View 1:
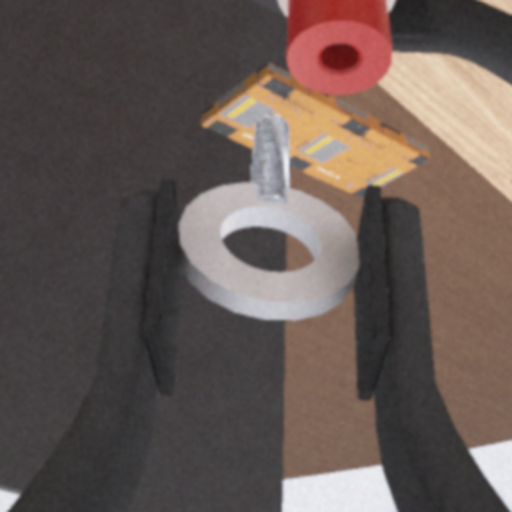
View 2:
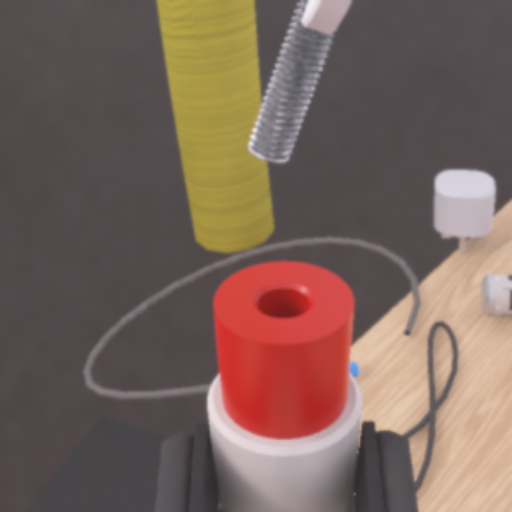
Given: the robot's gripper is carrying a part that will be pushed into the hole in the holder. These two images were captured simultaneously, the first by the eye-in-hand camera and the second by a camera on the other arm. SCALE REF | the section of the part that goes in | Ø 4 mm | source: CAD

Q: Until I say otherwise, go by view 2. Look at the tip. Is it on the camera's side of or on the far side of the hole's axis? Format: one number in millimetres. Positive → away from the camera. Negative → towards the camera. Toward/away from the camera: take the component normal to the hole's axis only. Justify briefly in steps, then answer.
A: View 2: tip at (267, 153), hole at (283, 299)
View 1: tip at (272, 128), hole at (339, 59)
Let g be the gap along the axis, d the offset away from view 2's camera, and s the offset to the right in view 2
s ≈ -1.3 mm
In view 2 it looks 13.3 mm out along the axis: 0.81 g + 0.59 d + 0.01 s = 13.3
In view 1 it looks -7.9 mm across the axis (right is positive): -0.97 d + 0.24 s = -7.9
Solving: g = 10.7 mm, d = 7.8 mm
So: 7.8
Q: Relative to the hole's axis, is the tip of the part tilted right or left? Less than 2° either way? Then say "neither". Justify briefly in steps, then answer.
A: Tip at (267, 153)
10 mm back along its center line: (303, 52)
If it were straight, that would be at (267, 48)
The difference has a component of 36.6 px right
At about 11.76 px/mm, that's 36.6 / 11.76 = 3.1 mm
Its back end leans asin(3.1 / 10) = 18° that way, so its tip points left
So: Left
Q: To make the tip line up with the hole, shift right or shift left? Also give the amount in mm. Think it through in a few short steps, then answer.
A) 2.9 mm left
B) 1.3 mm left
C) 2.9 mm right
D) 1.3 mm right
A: Tip at (267, 153), hole at (283, 299)
Gap along the axis ≈ 10.9 mm
Pushed straight in, it lands at (269, 253)
Its miss has a component of 13.8 px left
Scale that way ≈ 10.59 px/mm
Offset = 13.8 / 10.59 = 1.3 mm
So: D
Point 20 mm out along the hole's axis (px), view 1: (345, 196)
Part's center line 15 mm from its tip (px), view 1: (269, 210)
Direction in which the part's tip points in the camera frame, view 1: [-0.02, -0.50, 0.86]
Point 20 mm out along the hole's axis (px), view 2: (283, 87)
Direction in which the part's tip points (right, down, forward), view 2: [-0.34, 0.76, 0.56]
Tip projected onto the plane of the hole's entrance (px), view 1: (274, 58)
